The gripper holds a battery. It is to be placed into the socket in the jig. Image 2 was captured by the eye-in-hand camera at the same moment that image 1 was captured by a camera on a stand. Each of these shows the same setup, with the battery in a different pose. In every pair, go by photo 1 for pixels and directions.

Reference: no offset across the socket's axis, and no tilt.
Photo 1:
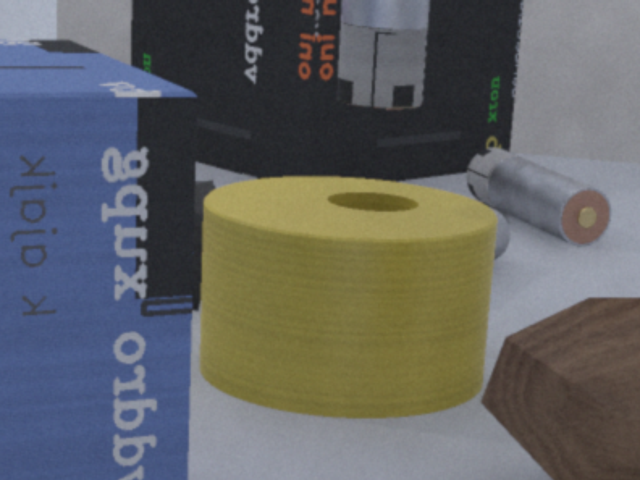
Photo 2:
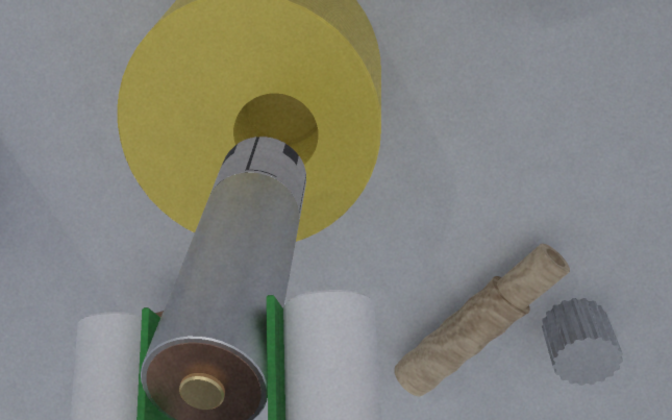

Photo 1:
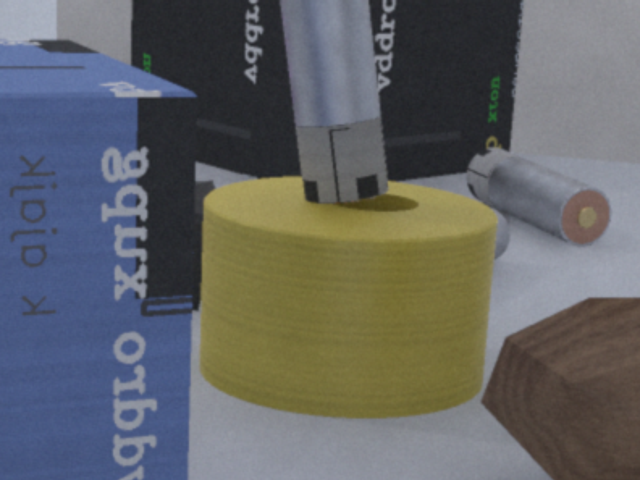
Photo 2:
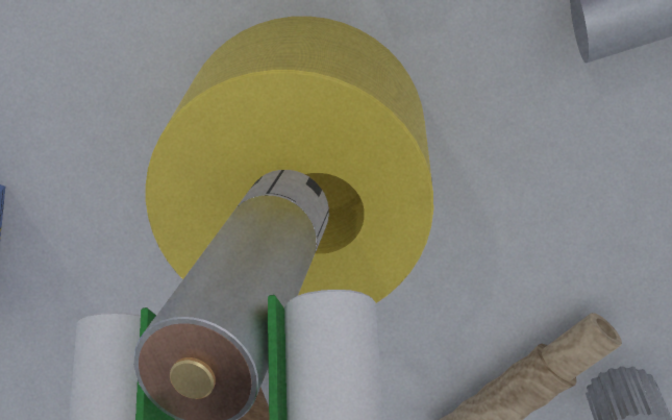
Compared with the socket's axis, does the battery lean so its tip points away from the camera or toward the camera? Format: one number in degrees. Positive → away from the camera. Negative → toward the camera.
-1.7
